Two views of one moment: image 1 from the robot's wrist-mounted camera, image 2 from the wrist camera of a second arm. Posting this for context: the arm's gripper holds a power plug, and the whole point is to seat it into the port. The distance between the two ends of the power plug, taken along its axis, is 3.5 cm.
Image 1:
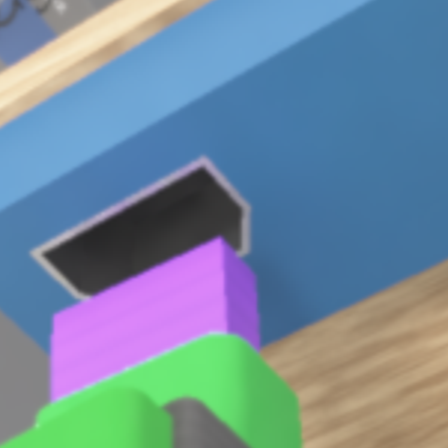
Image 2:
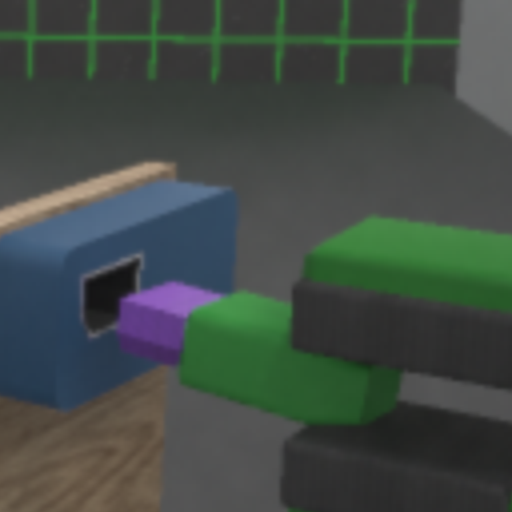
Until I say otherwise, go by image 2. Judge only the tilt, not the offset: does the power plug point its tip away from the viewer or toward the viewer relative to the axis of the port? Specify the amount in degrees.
toward, 1.8 degrees
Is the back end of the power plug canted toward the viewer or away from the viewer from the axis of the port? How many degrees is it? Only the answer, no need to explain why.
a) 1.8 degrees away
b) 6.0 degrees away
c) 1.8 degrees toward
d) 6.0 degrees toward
a
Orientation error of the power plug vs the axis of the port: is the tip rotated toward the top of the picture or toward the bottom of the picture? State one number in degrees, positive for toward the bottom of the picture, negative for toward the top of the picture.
-4.8
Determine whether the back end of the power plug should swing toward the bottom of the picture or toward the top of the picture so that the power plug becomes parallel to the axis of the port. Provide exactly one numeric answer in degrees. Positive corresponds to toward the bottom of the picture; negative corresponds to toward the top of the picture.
-4.8
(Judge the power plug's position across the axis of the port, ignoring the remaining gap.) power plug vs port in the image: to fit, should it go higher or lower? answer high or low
high
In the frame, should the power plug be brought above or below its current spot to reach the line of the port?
Above
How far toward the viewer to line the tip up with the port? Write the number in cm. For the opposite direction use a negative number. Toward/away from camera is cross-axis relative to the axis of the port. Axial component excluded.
0.1
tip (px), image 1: [164, 304]
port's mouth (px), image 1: [152, 244]
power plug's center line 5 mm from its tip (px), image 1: [165, 353]
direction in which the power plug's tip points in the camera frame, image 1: [-0.02, -0.79, 0.61]
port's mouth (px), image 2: [111, 297]
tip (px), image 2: [142, 316]
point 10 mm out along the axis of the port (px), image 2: [175, 309]
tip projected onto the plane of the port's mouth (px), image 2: [110, 310]
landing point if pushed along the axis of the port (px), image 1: [166, 260]
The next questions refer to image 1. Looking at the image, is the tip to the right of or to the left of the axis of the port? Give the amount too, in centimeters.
right, 0.1 cm
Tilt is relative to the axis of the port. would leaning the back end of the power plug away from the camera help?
no
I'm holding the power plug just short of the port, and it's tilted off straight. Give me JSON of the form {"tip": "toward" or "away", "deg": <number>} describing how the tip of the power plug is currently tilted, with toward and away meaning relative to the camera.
{"tip": "toward", "deg": 3.9}
